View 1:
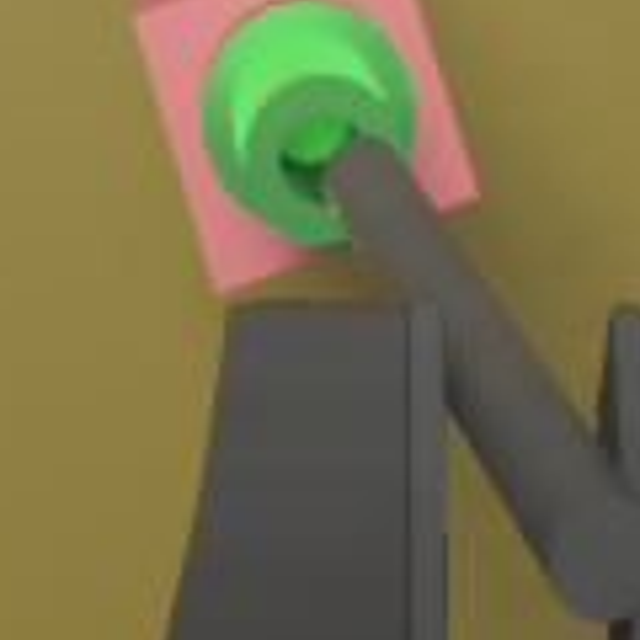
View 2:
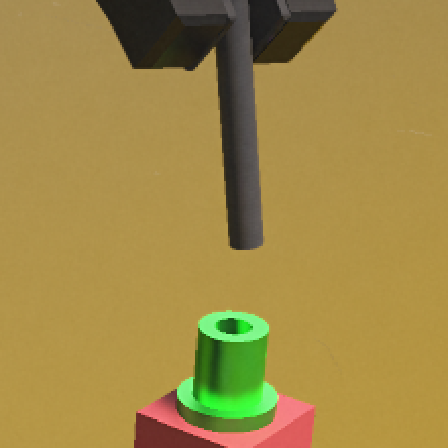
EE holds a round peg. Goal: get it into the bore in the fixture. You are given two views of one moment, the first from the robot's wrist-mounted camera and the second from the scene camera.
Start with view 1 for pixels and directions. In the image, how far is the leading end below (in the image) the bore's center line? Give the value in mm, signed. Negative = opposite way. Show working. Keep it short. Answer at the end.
Leading end at (362, 176), bore at (322, 158)
Gap along the axis ≈ 12.1 mm
Pushed straight in, it lands at (339, 115)
Its miss has a component of 42.4 px toward the top of the picture
Scale that way ≈ 19.0 px/mm
Offset = 42.4 / 19.0 = 2.2 mm
Answer: -2.2
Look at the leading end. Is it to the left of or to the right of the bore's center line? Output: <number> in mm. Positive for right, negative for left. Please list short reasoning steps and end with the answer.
Leading end at (362, 176), bore at (322, 158)
Gap along the axis ≈ 12.1 mm
Pushed straight in, it lands at (339, 115)
Its miss has a component of 17.0 px right
Scale that way ≈ 17.87 px/mm
Offset = 17.0 / 17.87 = 1.0 mm
Answer: 1.0
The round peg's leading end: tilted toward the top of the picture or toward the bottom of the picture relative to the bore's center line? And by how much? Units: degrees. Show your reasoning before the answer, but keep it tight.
Leading end at (362, 176)
30 mm back along its center line: (545, 462)
If it were straight, that would be at (448, 399)
The difference has a component of 69.2 px toward the bottom of the picture
At about 28.73 px/mm, that's 69.2 / 28.73 = 2.4 mm
Its tail end leans asin(2.4 / 30) = 5° that way, so its leading end points toward the top of the picture
Answer: up, 5°
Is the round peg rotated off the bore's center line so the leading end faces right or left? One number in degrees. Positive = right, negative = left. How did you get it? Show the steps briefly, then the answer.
Leading end at (362, 176)
30 mm back along its center line: (545, 462)
If it were straight, that would be at (448, 399)
The difference has a component of 96.7 px right
At about 26.36 px/mm, that's 96.7 / 26.36 = 3.7 mm
Its tail end leans asin(3.7 / 30) = 7° that way, so its leading end points left
Answer: -7
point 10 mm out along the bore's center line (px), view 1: (340, 211)
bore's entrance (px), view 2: (233, 326)
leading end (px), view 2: (246, 243)
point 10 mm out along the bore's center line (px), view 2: (239, 251)
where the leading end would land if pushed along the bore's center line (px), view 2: (238, 334)
